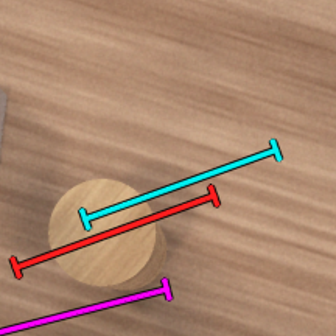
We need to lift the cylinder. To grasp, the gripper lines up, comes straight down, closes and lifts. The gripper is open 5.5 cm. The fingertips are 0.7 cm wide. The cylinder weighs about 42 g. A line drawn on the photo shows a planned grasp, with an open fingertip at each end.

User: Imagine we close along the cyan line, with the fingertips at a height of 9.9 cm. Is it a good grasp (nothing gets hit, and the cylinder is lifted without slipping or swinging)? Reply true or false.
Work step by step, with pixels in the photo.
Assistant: Open fingertips: (85, 219) and (276, 150)
Way in: a finger hits the cylinder at (81, 228).
Answer: false
